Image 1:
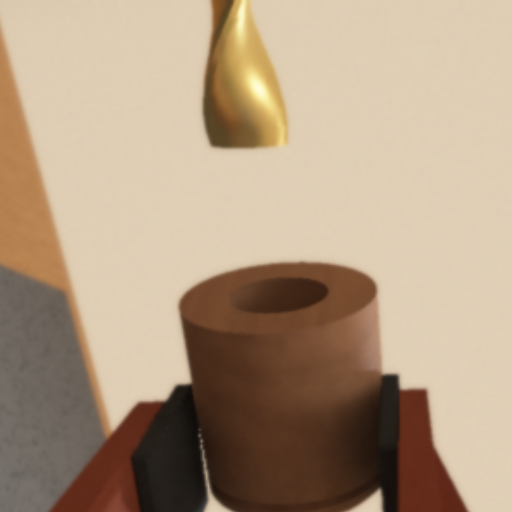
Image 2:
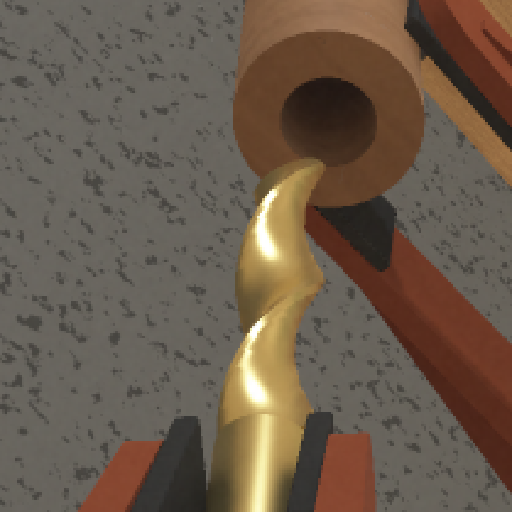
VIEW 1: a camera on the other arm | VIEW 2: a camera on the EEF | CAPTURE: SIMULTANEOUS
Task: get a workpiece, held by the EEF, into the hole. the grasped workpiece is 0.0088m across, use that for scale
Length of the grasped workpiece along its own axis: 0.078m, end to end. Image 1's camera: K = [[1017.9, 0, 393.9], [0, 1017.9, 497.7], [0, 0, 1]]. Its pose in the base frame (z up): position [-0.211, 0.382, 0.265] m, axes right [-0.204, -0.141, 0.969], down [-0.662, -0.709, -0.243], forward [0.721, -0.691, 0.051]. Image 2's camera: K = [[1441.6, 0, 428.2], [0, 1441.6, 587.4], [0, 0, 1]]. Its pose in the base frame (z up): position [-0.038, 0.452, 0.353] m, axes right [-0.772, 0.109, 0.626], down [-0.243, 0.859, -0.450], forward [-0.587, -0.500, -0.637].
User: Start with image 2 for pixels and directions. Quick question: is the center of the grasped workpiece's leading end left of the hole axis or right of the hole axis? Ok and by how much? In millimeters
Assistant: left, 4.2 mm

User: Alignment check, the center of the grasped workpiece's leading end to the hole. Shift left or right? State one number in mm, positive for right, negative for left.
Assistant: 4.2
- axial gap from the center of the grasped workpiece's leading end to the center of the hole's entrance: 15.3 mm

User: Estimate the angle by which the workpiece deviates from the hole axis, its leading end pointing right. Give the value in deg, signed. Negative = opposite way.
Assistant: 1

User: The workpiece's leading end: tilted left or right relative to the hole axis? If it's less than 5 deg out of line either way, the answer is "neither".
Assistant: neither
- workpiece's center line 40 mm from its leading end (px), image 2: (267, 425)
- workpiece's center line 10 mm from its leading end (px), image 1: (235, 42)
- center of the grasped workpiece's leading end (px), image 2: (288, 181)
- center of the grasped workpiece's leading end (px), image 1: (248, 144)
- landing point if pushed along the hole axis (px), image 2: (292, 109)
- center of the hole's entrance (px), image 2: (328, 123)

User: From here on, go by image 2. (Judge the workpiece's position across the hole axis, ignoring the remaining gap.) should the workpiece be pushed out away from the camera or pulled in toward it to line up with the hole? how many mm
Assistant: pushed out away from the camera, 1.4 mm

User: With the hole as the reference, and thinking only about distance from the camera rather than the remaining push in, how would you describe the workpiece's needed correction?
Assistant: Further from the camera
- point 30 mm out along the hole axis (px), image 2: (325, 275)

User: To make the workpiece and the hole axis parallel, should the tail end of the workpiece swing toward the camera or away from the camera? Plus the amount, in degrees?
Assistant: 0 deg
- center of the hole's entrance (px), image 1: (278, 294)
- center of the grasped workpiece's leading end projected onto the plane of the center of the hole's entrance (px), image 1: (265, 282)
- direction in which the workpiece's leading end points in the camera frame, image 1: [0.06, 0.86, 0.51]

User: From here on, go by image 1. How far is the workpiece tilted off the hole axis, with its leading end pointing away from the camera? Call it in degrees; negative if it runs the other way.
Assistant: -1

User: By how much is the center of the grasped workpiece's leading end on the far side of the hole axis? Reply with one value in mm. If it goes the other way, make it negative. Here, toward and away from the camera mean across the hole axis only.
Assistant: 4.2

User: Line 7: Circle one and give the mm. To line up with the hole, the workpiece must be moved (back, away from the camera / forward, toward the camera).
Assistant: Forward, toward the camera, 4.2 mm
